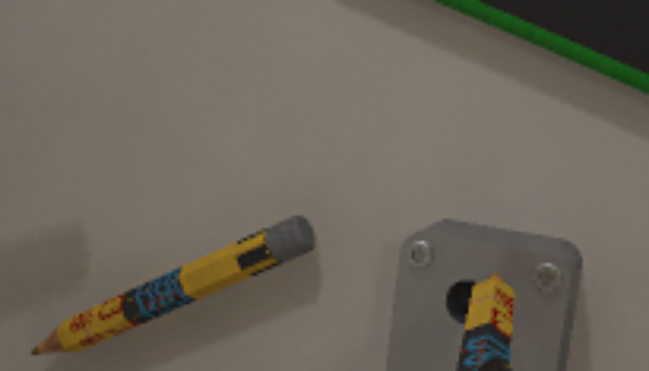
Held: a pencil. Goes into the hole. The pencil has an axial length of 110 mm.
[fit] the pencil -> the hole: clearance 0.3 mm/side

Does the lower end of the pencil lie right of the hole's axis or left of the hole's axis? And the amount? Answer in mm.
Right, 7.6 mm
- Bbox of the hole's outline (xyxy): [445, 279, 490, 324]

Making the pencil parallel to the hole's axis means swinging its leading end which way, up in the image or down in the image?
Down

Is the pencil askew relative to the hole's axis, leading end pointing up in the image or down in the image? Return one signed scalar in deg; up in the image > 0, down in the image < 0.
7
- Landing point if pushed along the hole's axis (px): (498,271)

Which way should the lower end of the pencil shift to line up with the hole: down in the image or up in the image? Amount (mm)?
Down, 7.9 mm

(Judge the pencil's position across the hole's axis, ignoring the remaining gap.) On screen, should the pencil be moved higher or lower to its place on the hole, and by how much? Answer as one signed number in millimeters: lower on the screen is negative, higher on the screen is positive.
-7.9 mm
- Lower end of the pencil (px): (496,274)

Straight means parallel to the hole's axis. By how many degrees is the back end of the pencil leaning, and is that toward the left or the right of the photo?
10°, toward the right.

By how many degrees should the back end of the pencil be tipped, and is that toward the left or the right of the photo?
10°, toward the left.
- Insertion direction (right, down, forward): [0.20, -0.06, 0.98]
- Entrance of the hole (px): (467,302)
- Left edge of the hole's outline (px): (445,301)
